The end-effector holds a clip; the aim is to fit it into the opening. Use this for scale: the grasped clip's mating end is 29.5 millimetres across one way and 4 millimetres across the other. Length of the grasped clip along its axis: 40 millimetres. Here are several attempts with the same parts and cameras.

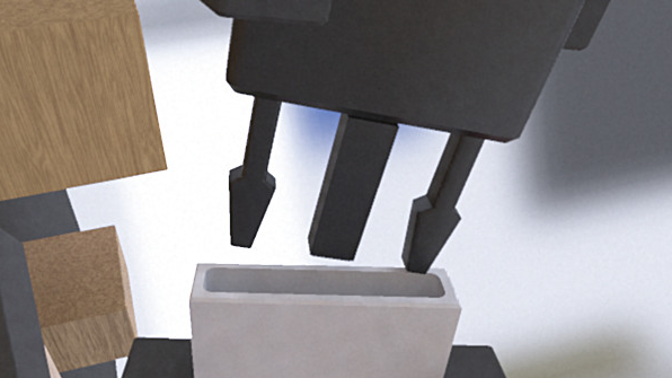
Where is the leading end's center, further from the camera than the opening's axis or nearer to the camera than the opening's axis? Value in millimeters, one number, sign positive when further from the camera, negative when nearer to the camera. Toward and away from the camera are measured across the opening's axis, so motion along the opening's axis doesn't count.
3.4

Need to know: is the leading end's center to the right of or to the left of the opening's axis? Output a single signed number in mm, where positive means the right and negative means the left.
0.4

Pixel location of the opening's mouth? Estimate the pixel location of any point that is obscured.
(323, 282)

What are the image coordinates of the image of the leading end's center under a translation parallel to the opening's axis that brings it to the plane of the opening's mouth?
(327, 267)

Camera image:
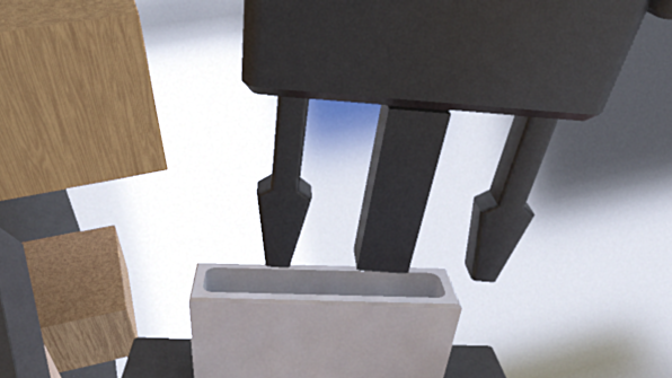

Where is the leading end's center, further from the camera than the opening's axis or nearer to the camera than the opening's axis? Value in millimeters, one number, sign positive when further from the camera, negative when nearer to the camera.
-4.7

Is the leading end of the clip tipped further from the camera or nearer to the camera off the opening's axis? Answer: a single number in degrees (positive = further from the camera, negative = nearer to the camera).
1

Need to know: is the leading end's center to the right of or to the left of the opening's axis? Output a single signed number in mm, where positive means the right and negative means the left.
6.5

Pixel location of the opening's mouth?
(323, 282)

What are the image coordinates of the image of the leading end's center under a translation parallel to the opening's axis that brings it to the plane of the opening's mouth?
(372, 309)
